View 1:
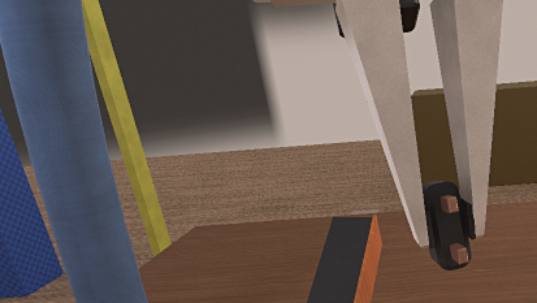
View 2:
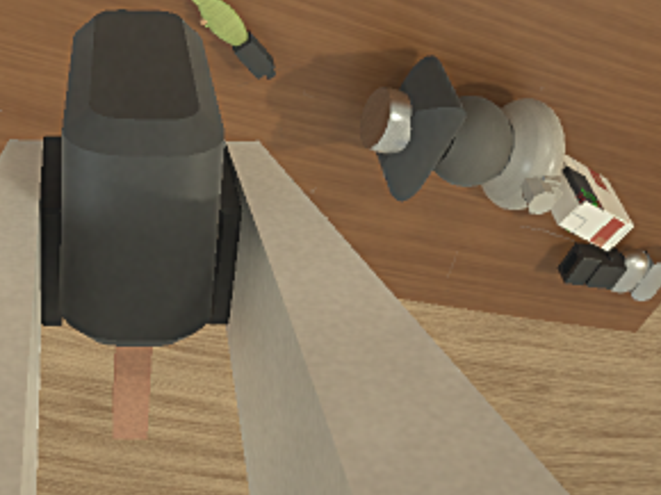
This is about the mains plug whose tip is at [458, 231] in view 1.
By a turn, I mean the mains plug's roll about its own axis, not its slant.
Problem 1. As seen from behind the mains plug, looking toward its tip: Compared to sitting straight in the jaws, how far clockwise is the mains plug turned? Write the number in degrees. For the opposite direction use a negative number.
2
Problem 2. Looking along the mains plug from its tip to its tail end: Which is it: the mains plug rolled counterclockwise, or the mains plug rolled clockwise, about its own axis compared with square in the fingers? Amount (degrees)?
2° counterclockwise
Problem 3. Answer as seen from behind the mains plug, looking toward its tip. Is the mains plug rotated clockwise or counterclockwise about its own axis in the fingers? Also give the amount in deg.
2° clockwise
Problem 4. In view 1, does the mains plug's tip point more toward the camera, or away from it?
Toward
